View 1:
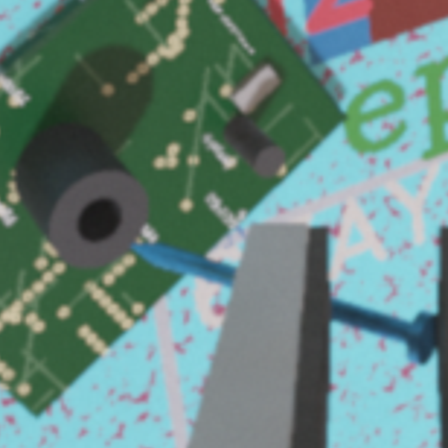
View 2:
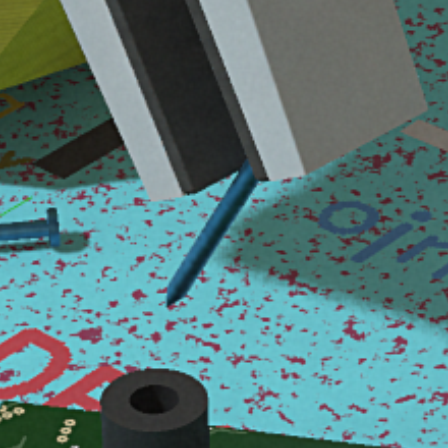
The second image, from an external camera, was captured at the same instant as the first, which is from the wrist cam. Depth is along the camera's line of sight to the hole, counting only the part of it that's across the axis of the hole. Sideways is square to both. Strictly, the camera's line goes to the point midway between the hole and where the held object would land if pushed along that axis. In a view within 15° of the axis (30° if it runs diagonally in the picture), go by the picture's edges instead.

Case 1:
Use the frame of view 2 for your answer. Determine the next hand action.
Swing the gripped pin's tail end 20.1° left and 24.4° farther from the camera, pivoting on its tip. Shift the gripped pin 0.0015 m left and 0.0015 m closer to the camera. Then guide it straight in.
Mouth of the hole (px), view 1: [99, 220]
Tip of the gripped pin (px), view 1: [131, 245]
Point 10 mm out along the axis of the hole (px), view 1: [140, 274]
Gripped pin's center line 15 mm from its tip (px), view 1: [280, 292]
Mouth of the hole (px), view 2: [154, 399]
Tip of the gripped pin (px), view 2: [167, 305]
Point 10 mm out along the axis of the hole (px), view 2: [149, 303]
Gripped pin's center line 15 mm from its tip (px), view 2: [226, 211]
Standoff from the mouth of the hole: 0.0087 m
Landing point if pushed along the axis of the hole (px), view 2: [170, 388]
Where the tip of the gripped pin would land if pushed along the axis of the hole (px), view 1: [96, 199]
